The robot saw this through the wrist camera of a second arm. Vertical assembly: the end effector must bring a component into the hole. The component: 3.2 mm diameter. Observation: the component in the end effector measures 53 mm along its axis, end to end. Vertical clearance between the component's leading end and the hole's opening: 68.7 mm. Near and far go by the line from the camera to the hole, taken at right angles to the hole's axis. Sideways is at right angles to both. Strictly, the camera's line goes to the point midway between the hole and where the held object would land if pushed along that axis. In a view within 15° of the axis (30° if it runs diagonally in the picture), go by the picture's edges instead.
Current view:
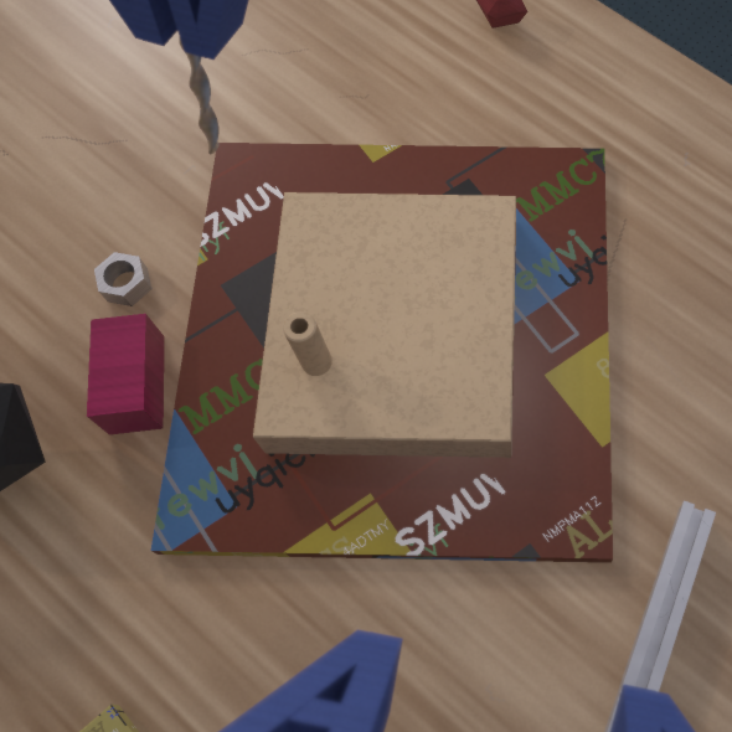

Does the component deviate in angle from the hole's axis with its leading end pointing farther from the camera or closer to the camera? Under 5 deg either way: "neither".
Closer
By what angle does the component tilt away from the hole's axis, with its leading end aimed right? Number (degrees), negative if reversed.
-10
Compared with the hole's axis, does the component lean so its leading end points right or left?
Left
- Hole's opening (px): [299, 325]
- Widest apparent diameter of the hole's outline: 18 px
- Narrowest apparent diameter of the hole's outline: 16 px
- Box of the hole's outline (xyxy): [290, 318, 308, 333]
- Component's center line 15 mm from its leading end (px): [197, 76]
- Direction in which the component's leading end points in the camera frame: [-0.10, 0.53, 0.84]
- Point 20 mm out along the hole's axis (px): [279, 285]
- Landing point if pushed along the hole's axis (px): [299, 324]
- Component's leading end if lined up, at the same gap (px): [213, 149]
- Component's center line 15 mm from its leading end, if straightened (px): [184, 88]
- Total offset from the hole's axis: 0 mm
